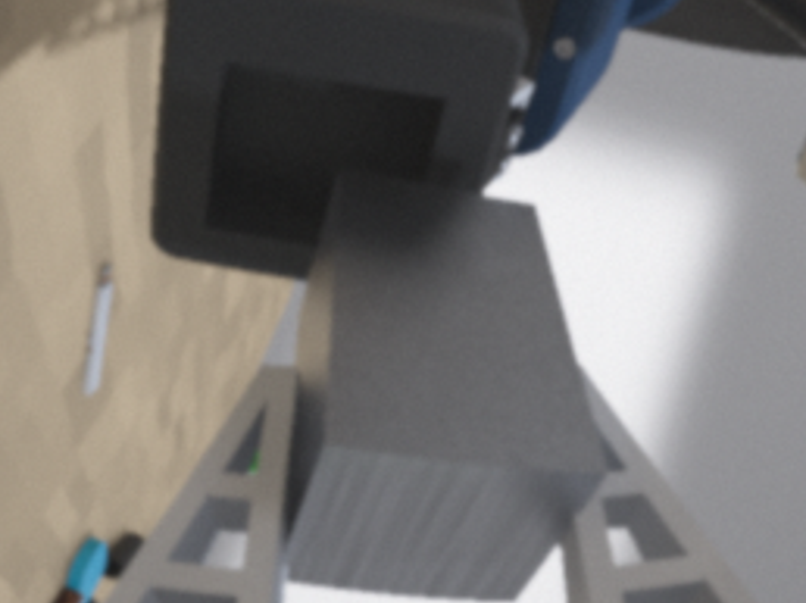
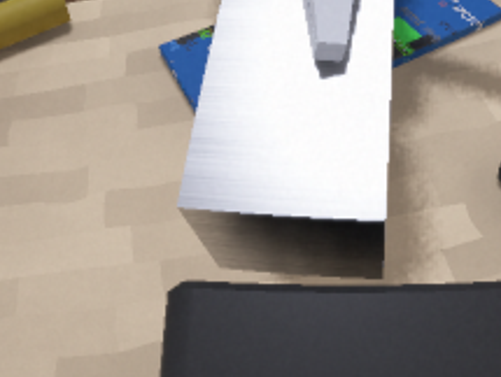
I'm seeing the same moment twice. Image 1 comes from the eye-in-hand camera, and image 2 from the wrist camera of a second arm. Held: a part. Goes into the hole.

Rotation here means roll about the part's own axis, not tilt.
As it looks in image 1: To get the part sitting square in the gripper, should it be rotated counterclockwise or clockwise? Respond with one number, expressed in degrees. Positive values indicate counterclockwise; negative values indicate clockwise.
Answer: 13.9
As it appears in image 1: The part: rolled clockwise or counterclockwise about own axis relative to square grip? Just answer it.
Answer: Clockwise
